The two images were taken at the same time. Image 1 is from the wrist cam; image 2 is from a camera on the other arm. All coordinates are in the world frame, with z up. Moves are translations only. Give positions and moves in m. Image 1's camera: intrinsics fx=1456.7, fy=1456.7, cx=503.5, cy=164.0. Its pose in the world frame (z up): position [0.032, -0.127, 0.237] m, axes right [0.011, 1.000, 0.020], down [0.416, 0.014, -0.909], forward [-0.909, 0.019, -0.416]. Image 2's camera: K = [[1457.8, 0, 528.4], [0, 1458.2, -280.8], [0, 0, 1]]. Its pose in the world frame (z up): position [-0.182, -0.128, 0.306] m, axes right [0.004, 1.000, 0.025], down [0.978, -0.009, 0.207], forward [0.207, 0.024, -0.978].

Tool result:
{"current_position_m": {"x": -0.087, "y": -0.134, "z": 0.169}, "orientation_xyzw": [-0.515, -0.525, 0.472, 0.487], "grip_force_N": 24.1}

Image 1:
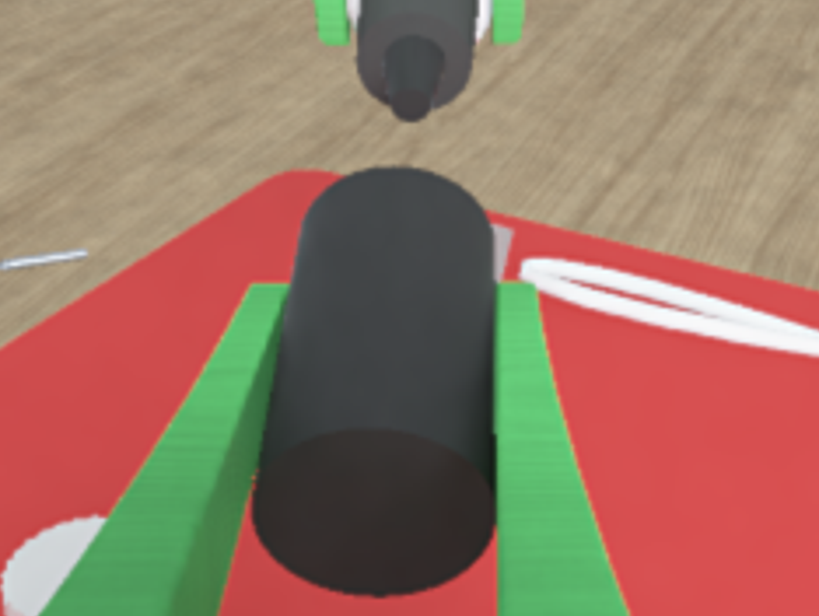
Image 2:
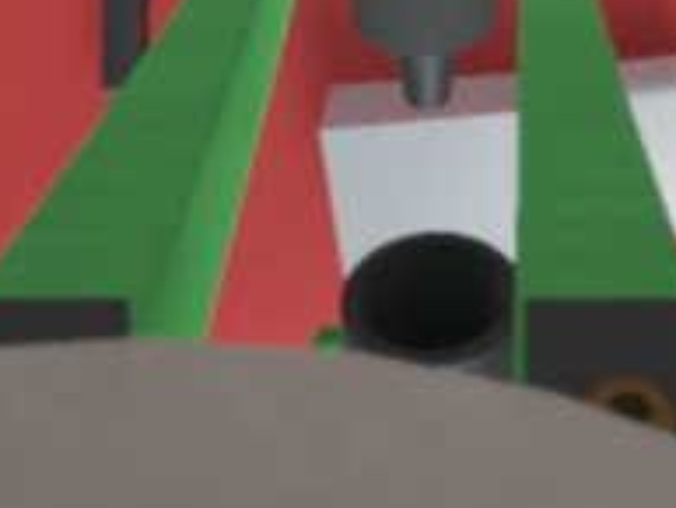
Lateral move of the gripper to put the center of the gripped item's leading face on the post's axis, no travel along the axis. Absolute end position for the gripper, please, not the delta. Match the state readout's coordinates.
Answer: {"x": -0.087, "y": -0.134, "z": 0.169}
